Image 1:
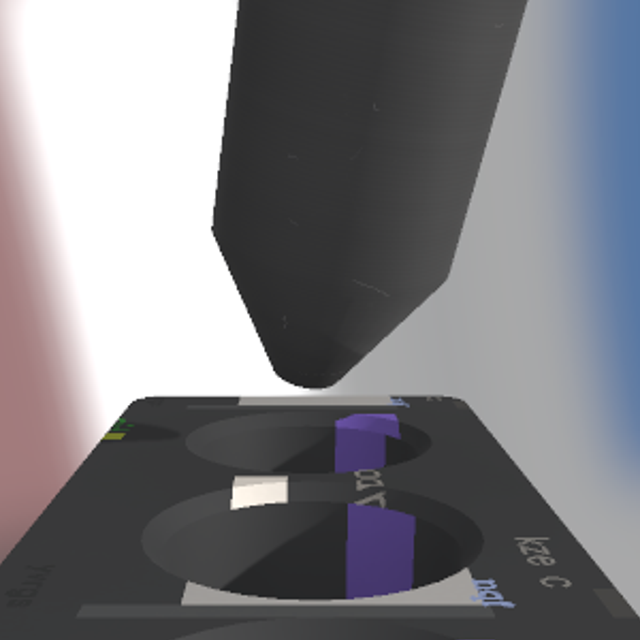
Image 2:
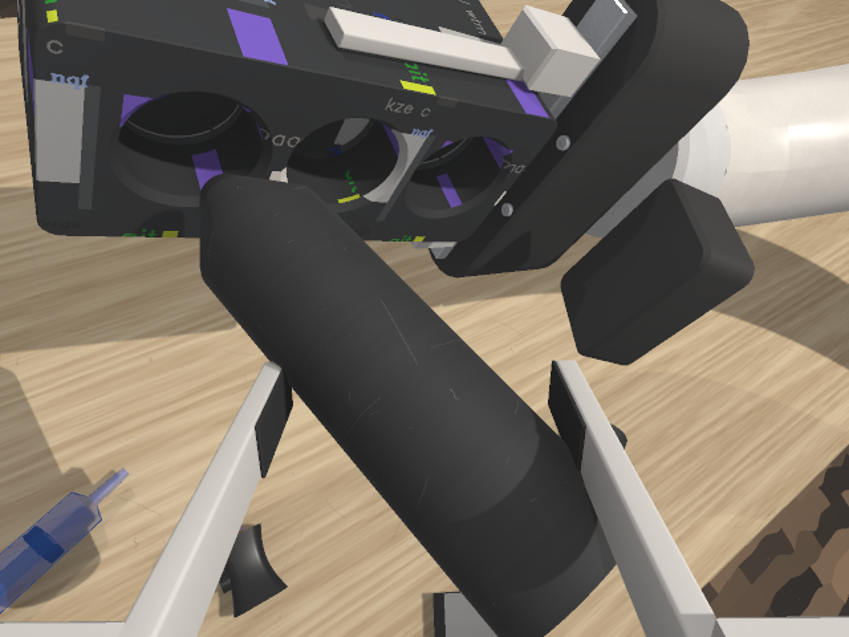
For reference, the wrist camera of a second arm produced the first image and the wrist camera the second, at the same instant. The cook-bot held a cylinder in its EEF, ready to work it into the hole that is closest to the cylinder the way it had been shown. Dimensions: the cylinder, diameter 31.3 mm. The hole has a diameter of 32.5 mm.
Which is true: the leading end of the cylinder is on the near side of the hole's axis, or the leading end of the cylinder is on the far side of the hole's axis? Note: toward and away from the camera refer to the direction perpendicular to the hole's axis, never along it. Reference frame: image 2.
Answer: far side

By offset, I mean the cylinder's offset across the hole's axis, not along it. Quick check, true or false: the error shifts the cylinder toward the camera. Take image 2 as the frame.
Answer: False
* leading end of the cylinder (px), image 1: (306, 371)
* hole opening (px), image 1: (308, 438)
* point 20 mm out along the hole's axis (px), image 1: (308, 301)
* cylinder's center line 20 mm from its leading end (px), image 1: (333, 235)
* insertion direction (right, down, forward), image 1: [0.00, 0.95, 0.32]
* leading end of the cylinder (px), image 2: (218, 191)
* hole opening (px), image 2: (195, 155)
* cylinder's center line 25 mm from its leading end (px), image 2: (281, 259)
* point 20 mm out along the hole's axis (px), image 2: (213, 220)
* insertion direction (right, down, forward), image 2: [-0.36, -0.84, 0.41]
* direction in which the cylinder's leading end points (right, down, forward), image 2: [-0.66, -0.67, 0.32]
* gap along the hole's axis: 11 mm
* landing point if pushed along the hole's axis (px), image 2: (209, 157)
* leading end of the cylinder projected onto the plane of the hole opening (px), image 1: (305, 444)

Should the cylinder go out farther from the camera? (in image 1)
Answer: Yes

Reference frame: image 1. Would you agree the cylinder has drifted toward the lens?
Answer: Yes
